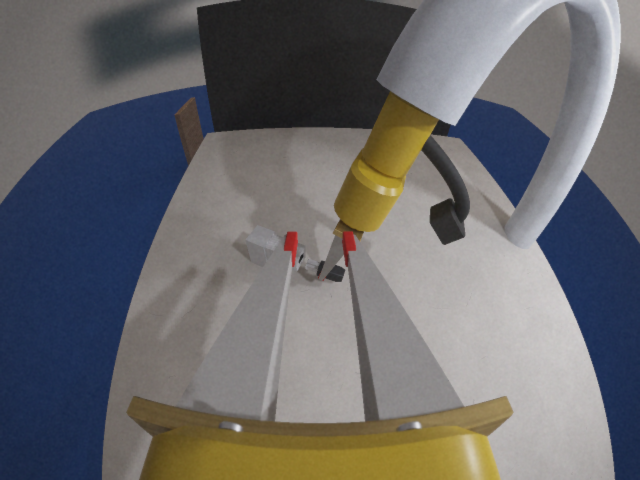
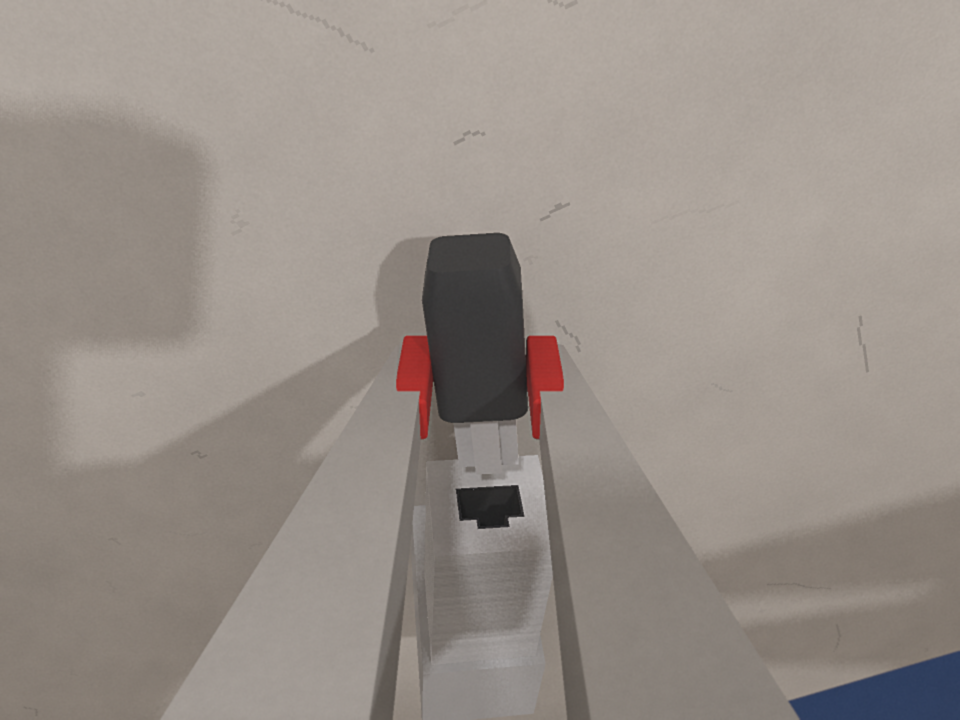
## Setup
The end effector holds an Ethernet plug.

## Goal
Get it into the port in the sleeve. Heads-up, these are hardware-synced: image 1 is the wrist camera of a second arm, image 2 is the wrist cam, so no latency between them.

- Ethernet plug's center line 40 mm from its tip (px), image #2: (472, 284)
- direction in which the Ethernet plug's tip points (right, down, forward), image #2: [0.08, 0.79, 0.61]
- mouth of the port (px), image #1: (301, 258)
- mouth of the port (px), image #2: (489, 502)
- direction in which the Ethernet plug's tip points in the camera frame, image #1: [-0.95, -0.31, 0.10]
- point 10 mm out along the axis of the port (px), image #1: (308, 261)
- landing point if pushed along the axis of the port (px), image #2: (486, 479)
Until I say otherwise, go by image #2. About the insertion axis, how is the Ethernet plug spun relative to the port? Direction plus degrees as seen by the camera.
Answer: CW 7°
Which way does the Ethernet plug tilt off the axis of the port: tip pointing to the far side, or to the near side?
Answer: near side
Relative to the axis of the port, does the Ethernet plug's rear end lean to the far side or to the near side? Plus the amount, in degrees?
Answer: far side, 4 degrees
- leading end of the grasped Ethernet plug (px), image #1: (306, 263)
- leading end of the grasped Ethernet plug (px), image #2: (488, 454)
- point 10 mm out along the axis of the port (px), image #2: (493, 470)
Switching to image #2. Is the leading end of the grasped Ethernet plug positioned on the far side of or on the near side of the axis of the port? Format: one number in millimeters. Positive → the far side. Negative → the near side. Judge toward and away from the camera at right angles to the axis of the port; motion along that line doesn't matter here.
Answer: 5.8
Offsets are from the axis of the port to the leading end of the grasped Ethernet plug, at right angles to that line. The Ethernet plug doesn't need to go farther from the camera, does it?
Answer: No, it doesn't.
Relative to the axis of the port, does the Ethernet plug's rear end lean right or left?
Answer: left
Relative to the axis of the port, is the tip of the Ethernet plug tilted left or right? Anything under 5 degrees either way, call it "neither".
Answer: right
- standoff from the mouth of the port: 7.8 mm
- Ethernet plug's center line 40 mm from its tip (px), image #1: (338, 274)
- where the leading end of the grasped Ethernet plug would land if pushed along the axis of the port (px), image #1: (301, 261)
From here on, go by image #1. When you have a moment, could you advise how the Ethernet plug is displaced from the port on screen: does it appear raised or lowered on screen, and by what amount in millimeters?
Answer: Lowered, 3.3 mm
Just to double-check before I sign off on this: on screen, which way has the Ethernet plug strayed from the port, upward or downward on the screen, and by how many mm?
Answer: Downward, 3.3 mm
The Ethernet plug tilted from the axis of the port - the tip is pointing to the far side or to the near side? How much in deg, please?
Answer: near side, 8 degrees
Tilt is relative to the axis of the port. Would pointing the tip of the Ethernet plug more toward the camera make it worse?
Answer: Yes
